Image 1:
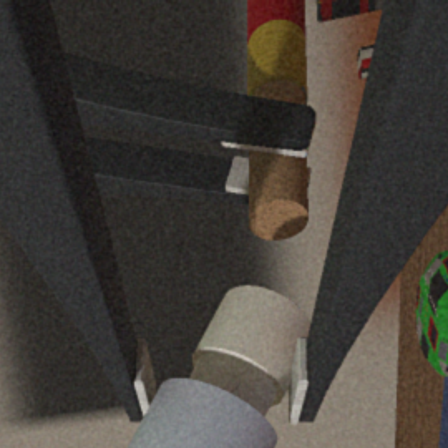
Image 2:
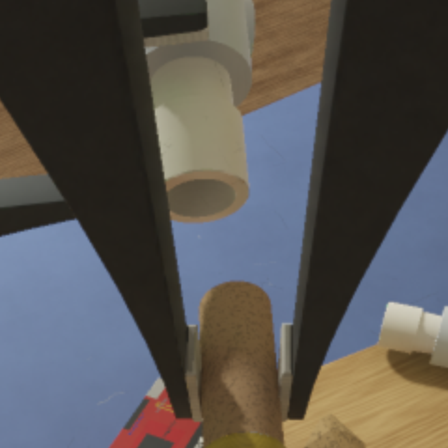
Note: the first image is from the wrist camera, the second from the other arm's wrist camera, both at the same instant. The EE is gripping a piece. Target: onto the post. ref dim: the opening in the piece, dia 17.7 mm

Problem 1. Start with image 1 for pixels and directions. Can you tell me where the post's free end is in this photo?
(278, 221)

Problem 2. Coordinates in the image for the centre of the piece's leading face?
(267, 318)

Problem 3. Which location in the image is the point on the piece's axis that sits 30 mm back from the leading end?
(216, 418)

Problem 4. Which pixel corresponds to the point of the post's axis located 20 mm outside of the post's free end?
(279, 284)

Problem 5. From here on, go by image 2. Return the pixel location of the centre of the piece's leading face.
(200, 198)

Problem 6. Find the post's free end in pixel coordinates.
(235, 308)

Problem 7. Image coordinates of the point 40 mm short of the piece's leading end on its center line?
(186, 47)

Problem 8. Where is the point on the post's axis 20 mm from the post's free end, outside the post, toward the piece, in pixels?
(231, 248)

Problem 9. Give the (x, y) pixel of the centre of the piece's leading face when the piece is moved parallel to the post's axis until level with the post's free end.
(203, 300)

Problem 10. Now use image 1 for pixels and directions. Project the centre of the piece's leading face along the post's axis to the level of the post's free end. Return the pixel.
(267, 203)

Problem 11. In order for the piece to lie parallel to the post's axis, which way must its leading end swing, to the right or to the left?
left

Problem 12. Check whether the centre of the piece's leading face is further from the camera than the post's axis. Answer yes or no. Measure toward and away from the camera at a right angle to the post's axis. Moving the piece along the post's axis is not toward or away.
no

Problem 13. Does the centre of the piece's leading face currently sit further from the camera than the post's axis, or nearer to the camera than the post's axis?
nearer

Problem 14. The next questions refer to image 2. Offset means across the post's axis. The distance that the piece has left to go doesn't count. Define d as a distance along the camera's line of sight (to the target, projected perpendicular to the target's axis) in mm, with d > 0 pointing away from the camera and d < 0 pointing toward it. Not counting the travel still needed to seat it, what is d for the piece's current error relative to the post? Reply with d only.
-3.1

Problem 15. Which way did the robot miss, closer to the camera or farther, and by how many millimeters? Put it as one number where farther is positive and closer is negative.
-3.1 mm

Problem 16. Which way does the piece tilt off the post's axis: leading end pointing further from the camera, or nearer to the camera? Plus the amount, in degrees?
further, 24°

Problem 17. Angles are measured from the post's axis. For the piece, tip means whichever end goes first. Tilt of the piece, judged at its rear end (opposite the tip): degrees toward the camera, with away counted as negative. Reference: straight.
24°
